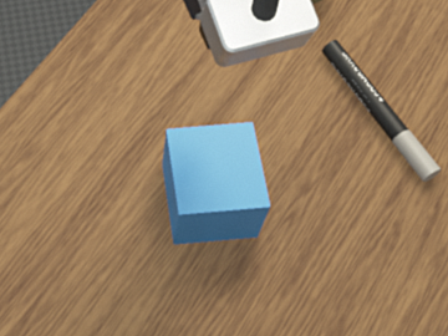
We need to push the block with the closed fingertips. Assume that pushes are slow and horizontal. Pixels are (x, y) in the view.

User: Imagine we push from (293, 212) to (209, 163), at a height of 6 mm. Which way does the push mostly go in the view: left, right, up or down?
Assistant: left

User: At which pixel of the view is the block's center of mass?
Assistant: (212, 184)

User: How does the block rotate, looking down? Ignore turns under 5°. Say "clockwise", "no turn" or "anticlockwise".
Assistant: anticlockwise
